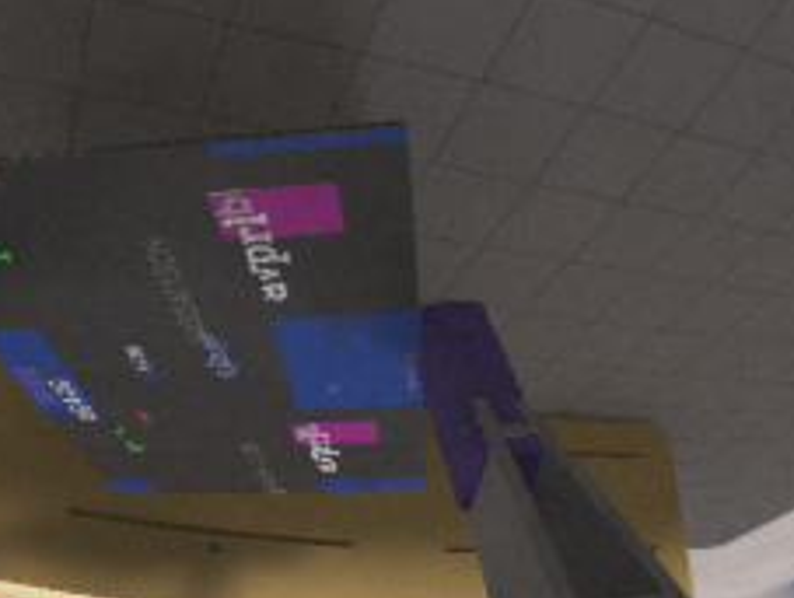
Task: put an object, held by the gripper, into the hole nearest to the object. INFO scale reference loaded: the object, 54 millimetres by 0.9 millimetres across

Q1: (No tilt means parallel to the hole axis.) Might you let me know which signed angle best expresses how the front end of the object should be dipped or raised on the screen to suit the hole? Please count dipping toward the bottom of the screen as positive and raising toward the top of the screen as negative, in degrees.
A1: -3°

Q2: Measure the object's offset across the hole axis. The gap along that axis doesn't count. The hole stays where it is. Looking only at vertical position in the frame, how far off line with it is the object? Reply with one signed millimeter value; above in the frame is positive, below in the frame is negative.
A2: +3.2 mm

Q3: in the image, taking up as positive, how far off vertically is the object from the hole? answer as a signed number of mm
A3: +3.2 mm

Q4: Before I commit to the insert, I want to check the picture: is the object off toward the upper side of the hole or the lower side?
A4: It's off toward the upper side in the picture.

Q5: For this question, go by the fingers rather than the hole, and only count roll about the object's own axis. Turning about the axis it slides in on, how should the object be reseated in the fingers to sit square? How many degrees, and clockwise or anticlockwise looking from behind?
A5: 4 degrees anticlockwise

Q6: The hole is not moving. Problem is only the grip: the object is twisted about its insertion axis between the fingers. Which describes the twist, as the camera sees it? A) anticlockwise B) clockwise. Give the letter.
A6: B

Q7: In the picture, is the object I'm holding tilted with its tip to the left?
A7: No

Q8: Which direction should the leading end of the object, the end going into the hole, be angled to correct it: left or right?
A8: left

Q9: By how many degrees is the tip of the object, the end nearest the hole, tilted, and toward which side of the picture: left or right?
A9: 25° to the right

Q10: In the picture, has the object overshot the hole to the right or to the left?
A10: It has overshot to the right.

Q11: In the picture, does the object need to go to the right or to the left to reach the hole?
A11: It needs to go to the left.
